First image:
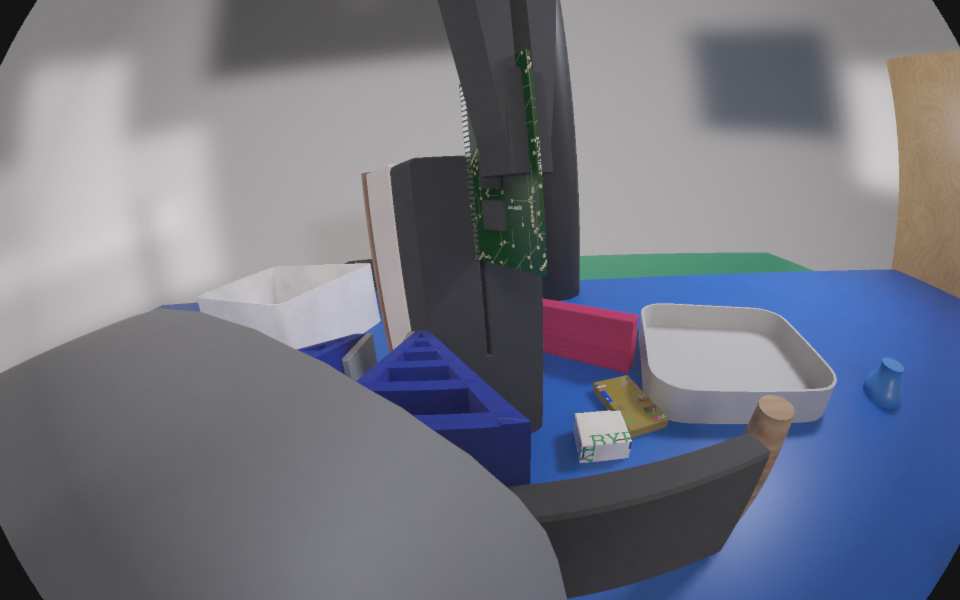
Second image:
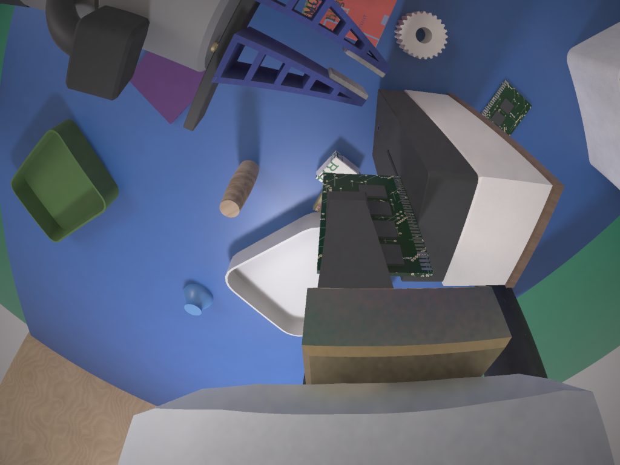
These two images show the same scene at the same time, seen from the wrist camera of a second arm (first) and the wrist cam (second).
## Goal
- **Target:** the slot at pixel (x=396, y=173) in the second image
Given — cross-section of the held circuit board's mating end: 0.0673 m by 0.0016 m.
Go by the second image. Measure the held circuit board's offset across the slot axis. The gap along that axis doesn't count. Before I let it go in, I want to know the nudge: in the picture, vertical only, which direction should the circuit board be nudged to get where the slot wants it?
Up
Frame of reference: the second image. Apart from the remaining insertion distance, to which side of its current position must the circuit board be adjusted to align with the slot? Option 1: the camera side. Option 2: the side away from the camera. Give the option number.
2
